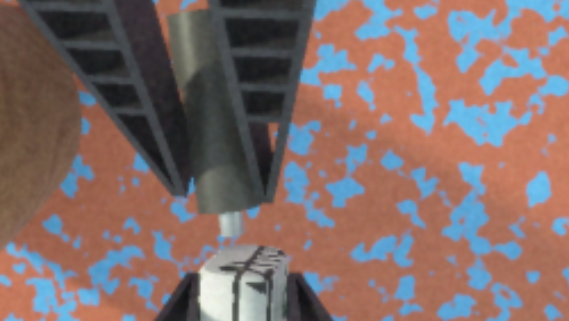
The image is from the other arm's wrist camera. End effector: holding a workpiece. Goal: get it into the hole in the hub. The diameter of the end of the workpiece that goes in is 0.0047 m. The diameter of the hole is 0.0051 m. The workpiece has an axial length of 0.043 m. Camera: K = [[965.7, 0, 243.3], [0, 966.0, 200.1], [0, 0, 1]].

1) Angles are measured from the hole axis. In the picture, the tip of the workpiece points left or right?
right

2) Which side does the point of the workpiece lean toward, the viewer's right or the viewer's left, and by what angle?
The viewer's right, 9°

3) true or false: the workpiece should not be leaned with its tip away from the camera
false
